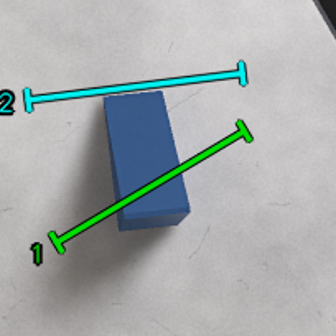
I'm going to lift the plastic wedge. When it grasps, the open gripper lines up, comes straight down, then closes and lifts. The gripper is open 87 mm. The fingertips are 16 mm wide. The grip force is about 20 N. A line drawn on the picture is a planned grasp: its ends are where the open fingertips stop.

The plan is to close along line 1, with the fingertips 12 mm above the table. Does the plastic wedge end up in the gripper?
Yes
